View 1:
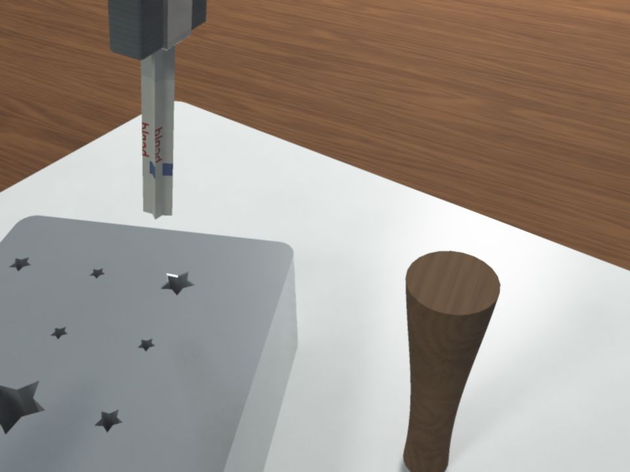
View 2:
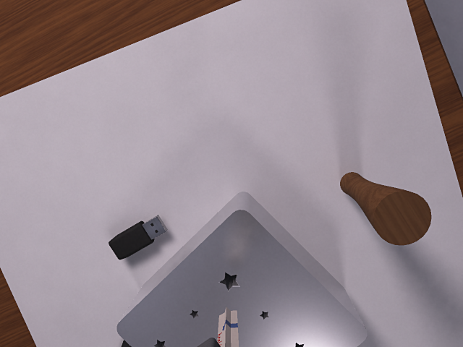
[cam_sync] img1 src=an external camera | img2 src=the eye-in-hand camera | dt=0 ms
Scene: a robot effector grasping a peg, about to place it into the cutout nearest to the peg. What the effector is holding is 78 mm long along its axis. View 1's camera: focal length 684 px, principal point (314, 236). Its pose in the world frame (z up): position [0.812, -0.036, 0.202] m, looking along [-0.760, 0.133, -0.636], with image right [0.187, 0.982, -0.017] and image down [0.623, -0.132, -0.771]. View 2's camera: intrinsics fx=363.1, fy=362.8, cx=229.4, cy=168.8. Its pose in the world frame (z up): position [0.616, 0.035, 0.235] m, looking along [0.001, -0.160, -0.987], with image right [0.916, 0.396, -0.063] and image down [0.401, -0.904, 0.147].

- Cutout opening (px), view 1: (177, 282)
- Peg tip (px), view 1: (158, 210)
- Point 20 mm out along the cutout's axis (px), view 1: (168, 236)
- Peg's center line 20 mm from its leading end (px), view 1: (158, 153)
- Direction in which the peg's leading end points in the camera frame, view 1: [-0.14, 0.78, 0.61]
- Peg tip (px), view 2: (228, 315)
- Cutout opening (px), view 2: (229, 281)
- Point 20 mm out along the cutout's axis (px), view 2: (227, 299)
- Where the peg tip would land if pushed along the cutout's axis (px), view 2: (232, 284)
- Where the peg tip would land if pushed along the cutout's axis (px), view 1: (174, 287)
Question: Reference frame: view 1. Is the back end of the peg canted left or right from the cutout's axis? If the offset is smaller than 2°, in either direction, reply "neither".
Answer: Right
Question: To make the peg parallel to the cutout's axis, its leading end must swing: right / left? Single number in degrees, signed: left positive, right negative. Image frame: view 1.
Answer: -9
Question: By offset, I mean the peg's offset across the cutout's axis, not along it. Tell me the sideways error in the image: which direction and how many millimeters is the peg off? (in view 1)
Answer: Left, 1 mm
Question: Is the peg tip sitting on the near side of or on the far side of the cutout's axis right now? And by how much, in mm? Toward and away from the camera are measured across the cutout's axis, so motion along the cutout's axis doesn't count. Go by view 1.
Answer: 2 mm to the near side
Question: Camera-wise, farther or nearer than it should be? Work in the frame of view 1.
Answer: Nearer
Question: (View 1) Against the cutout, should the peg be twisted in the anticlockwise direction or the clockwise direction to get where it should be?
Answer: anticlockwise
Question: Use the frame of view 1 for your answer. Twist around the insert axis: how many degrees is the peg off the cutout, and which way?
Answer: 10°, clockwise
